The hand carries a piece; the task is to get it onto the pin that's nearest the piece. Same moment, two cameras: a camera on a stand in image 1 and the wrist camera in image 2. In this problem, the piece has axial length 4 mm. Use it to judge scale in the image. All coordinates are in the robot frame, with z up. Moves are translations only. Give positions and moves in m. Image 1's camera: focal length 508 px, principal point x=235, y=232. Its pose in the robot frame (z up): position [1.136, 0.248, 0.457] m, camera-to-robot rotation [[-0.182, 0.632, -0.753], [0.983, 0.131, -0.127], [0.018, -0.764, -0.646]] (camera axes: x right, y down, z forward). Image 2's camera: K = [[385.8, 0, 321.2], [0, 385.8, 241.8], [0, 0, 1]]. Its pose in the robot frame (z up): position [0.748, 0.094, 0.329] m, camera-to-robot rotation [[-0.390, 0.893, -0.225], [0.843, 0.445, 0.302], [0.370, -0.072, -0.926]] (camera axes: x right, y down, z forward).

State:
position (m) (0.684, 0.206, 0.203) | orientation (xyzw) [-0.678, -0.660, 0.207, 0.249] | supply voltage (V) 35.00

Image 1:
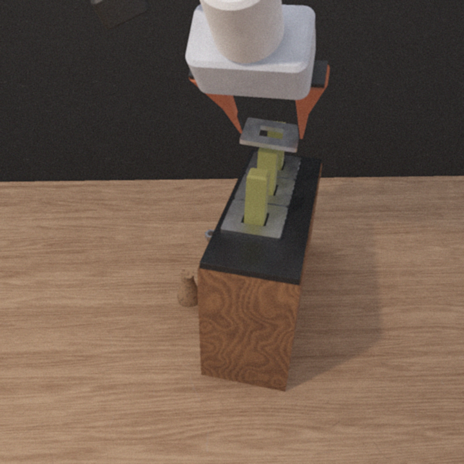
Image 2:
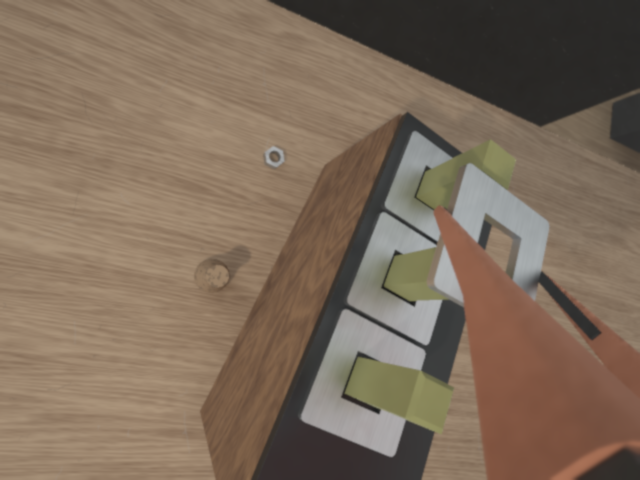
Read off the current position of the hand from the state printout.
(0.684, 0.206, 0.203)

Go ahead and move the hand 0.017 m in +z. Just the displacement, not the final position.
(0.000, 0.000, 0.017)
